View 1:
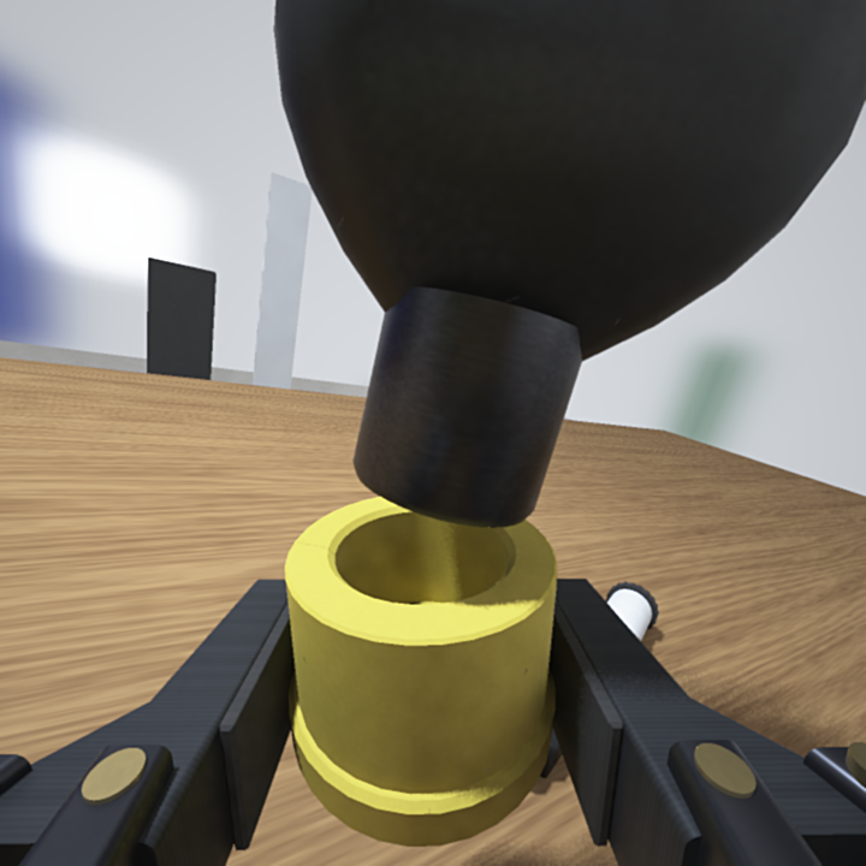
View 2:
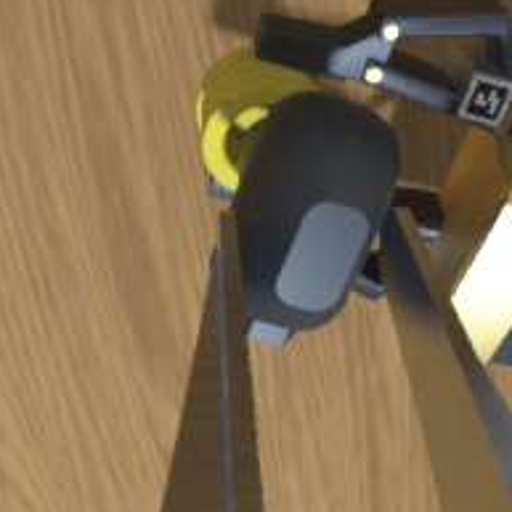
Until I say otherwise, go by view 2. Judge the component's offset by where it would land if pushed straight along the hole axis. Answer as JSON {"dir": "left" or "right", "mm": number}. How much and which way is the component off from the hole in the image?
{"dir": "right", "mm": 2.9}

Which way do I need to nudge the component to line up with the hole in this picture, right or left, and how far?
Left, 2.9 mm

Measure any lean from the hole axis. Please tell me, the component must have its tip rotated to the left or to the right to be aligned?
To the right.

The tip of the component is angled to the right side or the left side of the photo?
It is angled to the left side.

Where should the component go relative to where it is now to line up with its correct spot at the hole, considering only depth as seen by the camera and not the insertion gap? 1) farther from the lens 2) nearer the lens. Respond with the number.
1

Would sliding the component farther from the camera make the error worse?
No

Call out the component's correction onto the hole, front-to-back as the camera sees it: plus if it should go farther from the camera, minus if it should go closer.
+1.7 mm

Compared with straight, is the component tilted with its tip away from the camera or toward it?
It's tilted with its tip away from the camera.

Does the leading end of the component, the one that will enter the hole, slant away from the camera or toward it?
away

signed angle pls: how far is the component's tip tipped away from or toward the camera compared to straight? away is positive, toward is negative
+13.7°
